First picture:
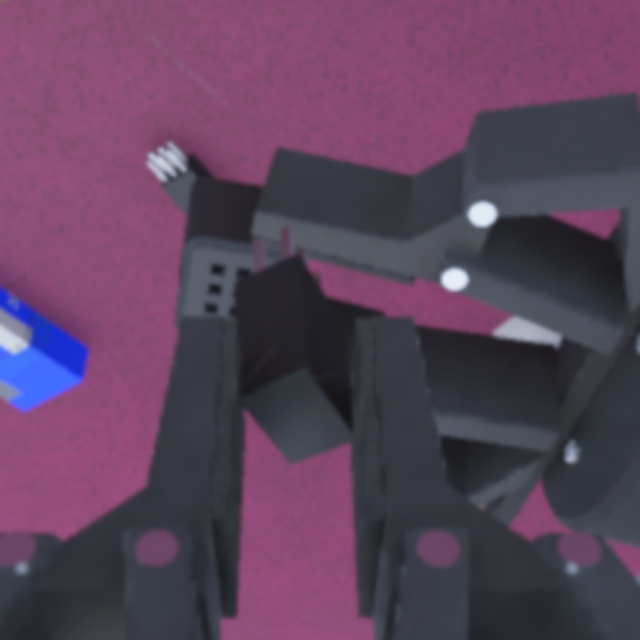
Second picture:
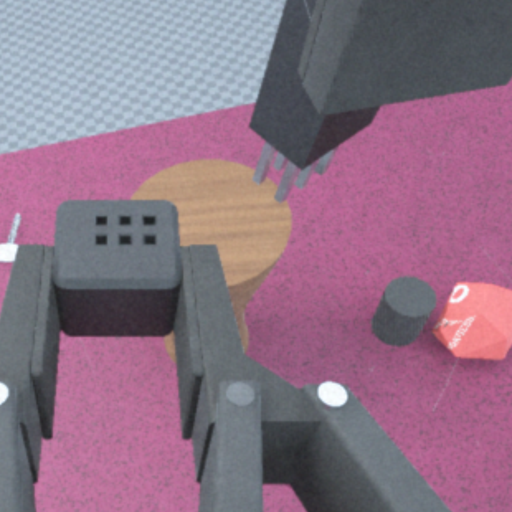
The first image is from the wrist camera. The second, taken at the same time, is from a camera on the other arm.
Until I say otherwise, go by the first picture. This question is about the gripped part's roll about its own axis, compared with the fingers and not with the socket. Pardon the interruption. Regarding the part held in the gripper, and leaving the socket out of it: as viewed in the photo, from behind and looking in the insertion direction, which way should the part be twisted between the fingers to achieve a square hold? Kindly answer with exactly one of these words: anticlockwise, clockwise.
clockwise
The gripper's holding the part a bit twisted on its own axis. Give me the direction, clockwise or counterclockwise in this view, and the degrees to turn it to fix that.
Clockwise, 27°
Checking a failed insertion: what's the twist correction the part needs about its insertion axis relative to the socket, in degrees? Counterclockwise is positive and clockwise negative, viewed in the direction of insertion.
-39°
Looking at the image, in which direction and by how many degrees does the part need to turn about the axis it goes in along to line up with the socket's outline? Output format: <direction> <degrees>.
clockwise 39
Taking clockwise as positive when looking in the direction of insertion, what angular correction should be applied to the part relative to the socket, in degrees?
39°
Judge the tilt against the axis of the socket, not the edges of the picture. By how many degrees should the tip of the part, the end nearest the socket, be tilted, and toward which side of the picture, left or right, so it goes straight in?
2° to the right
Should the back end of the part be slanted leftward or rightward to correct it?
It should be slanted leftward.
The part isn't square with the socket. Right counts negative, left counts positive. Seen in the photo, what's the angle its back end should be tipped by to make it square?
2°
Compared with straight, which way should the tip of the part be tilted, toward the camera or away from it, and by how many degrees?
Toward the camera, 2°
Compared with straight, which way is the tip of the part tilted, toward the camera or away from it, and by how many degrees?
Away from the camera, 2°
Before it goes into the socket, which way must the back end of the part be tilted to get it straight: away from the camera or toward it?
The back end must be tilted 2° away from the camera.
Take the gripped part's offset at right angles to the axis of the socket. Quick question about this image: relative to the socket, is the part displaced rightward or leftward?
It's displaced rightward.
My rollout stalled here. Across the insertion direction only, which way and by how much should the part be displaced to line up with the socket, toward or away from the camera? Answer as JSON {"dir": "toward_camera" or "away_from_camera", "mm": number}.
{"dir": "away_from_camera", "mm": 26.5}
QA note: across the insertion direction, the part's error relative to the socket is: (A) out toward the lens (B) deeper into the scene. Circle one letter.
A
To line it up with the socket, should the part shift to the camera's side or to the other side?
the other side
